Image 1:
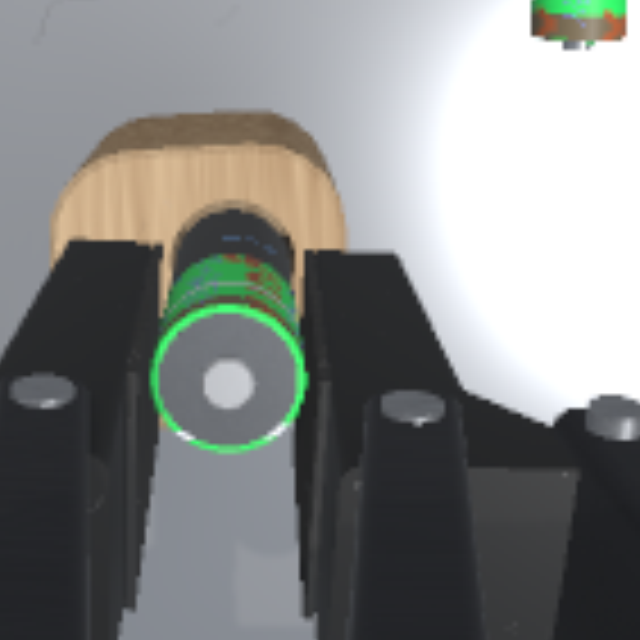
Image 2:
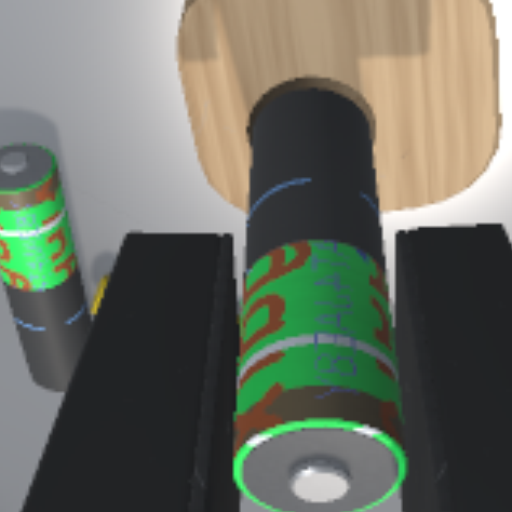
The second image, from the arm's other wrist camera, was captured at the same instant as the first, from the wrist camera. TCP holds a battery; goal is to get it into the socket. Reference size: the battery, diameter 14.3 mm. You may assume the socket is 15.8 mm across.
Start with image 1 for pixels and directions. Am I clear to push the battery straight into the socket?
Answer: Yes. It's lined up and straight, so slide it straight in.

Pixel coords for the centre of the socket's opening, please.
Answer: [232, 261]

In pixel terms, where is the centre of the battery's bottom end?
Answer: [233, 264]

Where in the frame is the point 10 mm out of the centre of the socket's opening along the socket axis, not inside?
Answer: [232, 279]

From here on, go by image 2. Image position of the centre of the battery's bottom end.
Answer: [311, 135]

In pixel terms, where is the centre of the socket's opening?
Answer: [311, 131]

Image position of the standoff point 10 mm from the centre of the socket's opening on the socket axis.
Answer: [313, 180]

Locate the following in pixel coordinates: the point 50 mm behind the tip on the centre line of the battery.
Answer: [320, 475]

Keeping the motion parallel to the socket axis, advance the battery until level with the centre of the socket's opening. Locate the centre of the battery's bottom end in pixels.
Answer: [311, 130]

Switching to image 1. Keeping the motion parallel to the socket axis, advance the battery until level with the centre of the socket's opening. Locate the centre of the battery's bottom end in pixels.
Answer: [233, 262]
